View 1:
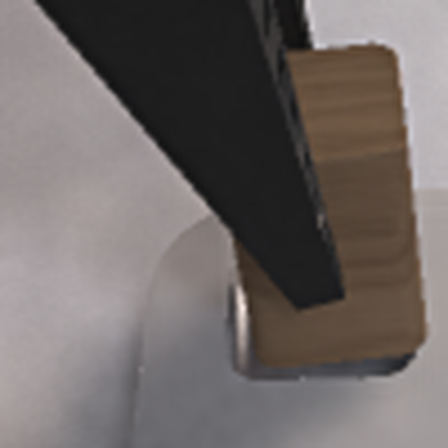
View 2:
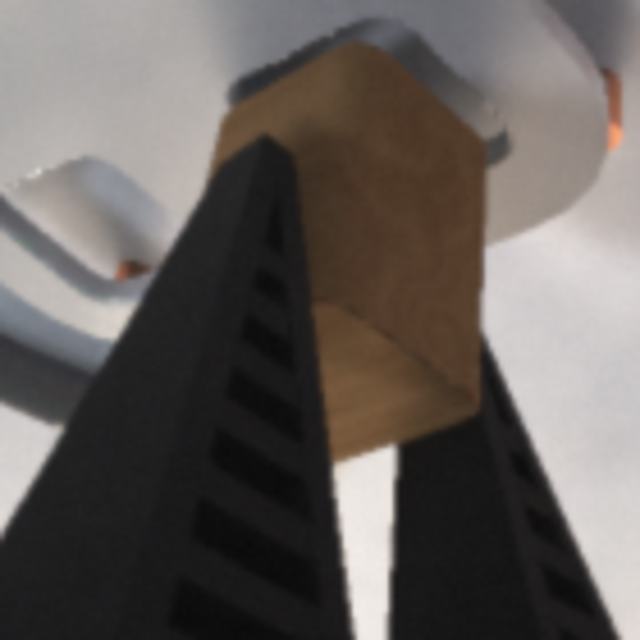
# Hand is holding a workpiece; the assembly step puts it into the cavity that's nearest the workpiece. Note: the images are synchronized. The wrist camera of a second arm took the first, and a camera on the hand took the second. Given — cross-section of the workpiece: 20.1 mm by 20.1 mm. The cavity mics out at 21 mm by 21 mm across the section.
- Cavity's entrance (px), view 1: [321, 310]
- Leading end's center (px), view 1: [338, 303]
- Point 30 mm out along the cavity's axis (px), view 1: [303, 108]
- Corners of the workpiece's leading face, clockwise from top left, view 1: [253, 256], [416, 238], [430, 353], [255, 372]
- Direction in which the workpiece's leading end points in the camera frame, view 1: [0.09, 0.70, 0.71]
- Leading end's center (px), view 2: [354, 138]
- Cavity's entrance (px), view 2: [369, 123]
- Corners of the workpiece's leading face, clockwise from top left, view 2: [207, 120], [363, 29], [501, 153], [345, 230]
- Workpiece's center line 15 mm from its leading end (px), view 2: [337, 259]
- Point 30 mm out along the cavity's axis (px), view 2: [316, 387]
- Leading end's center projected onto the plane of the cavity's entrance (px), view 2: [355, 132]
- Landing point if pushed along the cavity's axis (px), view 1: [338, 308]
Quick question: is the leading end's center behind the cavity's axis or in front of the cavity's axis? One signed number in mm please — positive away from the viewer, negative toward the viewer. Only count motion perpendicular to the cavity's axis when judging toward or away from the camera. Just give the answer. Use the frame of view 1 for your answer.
0.2
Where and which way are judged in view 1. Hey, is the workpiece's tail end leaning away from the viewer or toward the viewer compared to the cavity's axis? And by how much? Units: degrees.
Away, 1°
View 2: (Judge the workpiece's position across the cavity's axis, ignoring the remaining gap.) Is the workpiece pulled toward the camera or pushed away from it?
pushed
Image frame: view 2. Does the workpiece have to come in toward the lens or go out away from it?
in
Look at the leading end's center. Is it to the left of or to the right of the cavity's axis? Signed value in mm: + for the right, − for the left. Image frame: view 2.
-1.2
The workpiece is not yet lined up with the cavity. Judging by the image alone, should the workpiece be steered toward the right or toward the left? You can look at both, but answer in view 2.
Toward the right
